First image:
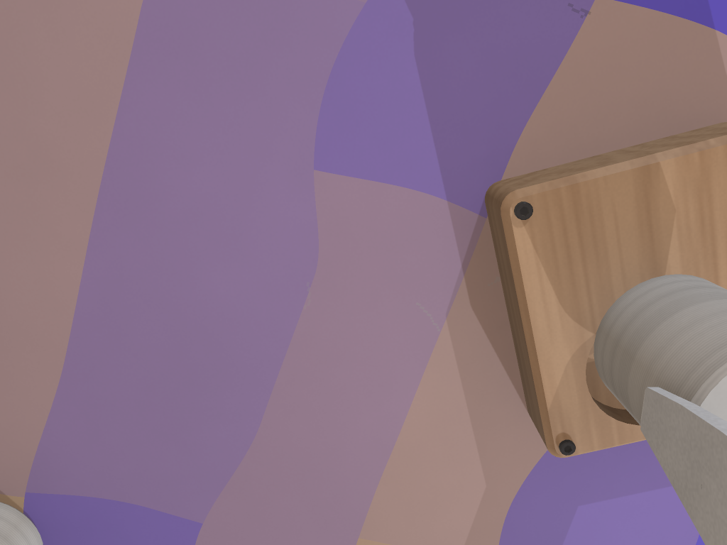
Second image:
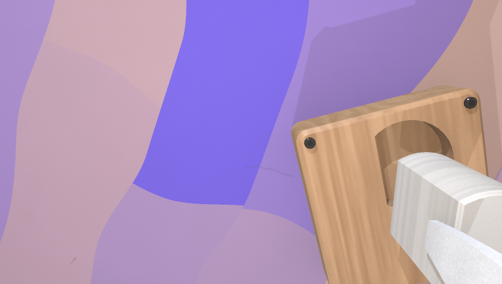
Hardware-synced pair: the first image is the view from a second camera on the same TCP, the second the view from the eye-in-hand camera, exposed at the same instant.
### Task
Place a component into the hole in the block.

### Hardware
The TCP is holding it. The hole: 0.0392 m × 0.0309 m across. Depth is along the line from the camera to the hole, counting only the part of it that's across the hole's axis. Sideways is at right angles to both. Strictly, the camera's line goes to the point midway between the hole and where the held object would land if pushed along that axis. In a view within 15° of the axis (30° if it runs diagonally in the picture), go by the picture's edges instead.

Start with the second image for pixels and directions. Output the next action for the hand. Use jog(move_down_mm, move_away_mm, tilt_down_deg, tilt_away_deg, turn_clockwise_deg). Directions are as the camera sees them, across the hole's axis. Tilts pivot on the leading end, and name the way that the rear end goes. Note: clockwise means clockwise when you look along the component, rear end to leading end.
jog(-7.4, -8.8, 0, 0, -15)
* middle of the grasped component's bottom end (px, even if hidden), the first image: (664, 341)
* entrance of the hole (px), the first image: (653, 366)
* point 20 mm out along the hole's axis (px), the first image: (693, 401)
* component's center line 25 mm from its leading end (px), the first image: (723, 386)
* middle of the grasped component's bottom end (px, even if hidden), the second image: (419, 196)
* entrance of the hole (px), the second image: (407, 165)
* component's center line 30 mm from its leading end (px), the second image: (462, 231)
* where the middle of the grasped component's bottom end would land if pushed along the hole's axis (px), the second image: (411, 189)
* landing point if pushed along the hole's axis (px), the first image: (649, 330)
